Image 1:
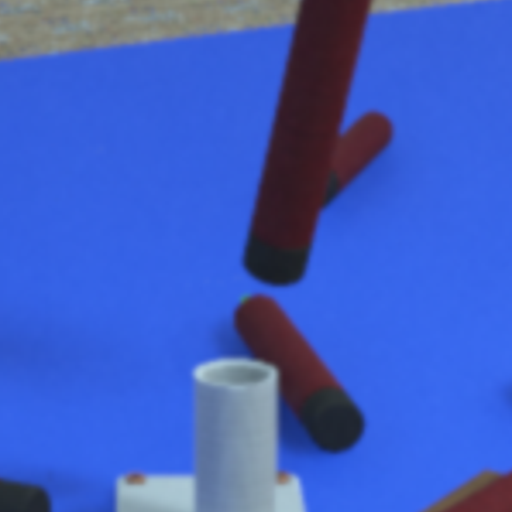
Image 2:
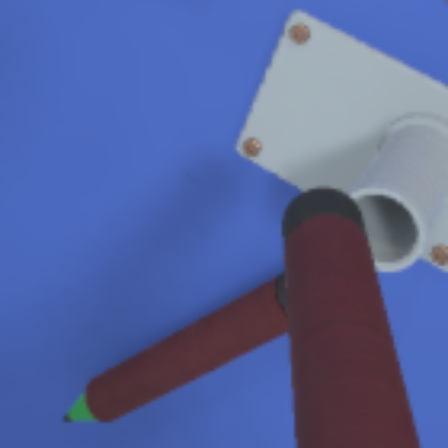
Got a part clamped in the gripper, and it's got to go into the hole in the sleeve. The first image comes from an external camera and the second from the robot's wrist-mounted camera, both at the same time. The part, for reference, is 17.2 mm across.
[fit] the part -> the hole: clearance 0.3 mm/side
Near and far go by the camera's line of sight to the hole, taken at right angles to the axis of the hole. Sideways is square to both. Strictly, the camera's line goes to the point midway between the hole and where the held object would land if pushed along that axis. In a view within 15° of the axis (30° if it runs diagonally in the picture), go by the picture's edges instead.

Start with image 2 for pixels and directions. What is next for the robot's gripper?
Swing the part's back end 20° left and 11° to the far side, pivoting on its leading end. Shift the part 11.5 mm right and 9.2 mm to the far side. Then push it straight in.

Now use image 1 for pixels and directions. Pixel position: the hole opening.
[235, 373]

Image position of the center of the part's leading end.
[273, 268]

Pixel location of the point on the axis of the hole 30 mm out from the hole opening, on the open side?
[236, 264]

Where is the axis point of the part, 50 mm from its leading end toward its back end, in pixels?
[309, 114]

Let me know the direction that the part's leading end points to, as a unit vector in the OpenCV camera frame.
[-0.22, 0.71, 0.67]

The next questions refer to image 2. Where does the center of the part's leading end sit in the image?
[322, 222]

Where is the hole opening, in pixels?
[379, 230]

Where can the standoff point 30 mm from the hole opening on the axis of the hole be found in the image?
[341, 294]

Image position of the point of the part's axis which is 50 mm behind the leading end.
[345, 371]

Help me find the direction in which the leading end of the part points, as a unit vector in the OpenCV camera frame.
[0.00, -0.30, 0.95]

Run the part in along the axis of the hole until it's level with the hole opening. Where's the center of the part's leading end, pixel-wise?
[357, 174]

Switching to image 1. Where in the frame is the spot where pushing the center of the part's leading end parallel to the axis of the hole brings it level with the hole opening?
[272, 360]

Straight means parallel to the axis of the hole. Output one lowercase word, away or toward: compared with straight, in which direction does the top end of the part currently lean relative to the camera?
toward
